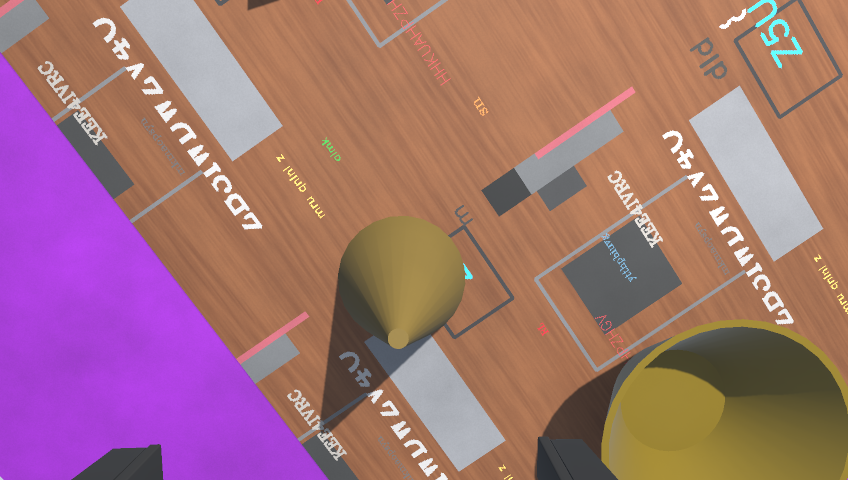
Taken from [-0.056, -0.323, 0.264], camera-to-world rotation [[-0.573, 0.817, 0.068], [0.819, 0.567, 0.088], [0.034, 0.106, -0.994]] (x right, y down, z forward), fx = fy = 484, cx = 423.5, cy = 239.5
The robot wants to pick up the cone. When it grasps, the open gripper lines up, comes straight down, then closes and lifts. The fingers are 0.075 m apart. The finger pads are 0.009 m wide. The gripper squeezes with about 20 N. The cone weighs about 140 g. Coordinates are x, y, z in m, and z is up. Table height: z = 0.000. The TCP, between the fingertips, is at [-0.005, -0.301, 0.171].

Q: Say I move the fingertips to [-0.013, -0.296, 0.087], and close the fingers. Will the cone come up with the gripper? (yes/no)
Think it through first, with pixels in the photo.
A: Open fingertips: [302, 325] and [503, 322]
Their height above the table: 0.087 m
Way in: clear.
The fingers overlap it by 0.019 m from their tips.
Width at the pads: 0.017 m
Once gripped, the pads press on it about 15° from head-on.
Weight: about 140 g
Center of mass: [401, 290], 0.000 m horizontally from the middle of where it's gripped
The pads can hold that.
Answer: yes

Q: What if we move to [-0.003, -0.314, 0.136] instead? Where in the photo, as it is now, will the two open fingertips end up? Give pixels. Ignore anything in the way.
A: [184, 371] and [462, 367]

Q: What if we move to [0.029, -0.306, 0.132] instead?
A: [153, 470] and [419, 464]

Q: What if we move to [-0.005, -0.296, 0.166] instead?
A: [194, 463] and [548, 455]

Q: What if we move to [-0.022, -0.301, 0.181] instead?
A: [186, 420] and [607, 412]

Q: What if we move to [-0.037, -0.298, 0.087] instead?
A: [334, 269] and [536, 267]
